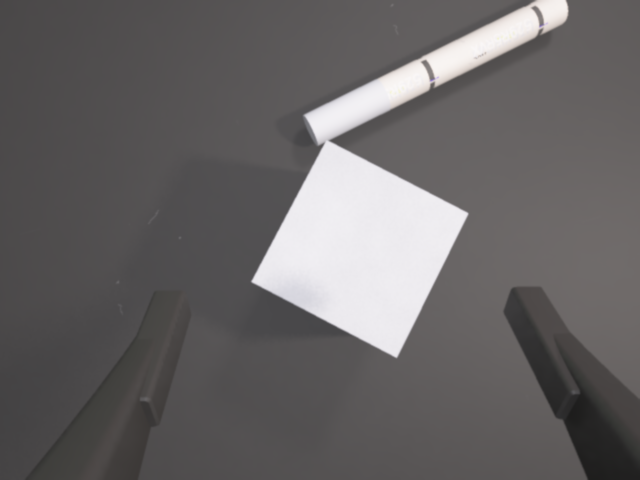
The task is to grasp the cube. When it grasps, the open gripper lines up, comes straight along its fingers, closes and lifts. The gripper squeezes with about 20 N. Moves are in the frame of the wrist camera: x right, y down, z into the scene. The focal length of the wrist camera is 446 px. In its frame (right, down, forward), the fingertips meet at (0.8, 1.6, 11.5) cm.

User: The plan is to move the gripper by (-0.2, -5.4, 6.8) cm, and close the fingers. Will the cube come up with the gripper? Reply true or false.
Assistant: false
